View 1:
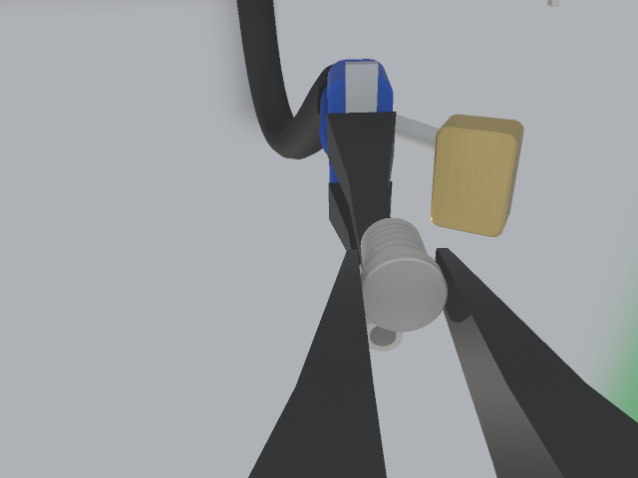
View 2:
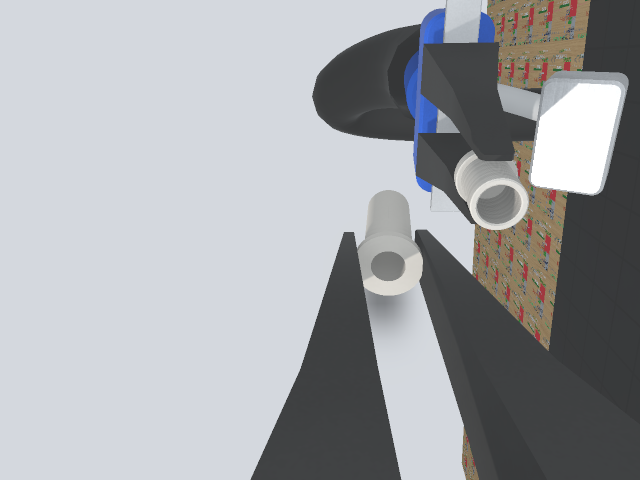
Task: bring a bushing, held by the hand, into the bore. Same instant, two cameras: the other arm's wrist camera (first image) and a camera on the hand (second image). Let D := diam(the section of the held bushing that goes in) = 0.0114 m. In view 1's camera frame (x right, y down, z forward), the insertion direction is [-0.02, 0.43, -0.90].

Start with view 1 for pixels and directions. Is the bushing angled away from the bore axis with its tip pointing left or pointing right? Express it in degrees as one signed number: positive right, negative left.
0
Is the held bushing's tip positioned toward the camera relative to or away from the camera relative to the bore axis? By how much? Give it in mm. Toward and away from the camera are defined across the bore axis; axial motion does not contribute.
away, 29 mm
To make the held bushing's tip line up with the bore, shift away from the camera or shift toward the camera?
toward
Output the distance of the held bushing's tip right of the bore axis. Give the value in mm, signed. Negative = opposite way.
-7
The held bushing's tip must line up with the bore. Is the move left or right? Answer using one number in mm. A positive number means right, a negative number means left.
7
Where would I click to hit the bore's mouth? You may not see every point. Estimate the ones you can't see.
(390, 244)
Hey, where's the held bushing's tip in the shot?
(383, 335)
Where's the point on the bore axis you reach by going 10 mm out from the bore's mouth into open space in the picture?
(386, 228)
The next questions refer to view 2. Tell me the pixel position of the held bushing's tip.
(388, 209)
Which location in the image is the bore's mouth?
(499, 205)
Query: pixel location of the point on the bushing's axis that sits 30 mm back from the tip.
(388, 263)
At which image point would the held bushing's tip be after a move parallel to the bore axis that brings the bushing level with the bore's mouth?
(388, 206)
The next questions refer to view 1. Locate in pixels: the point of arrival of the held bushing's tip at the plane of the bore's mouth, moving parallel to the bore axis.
(383, 339)
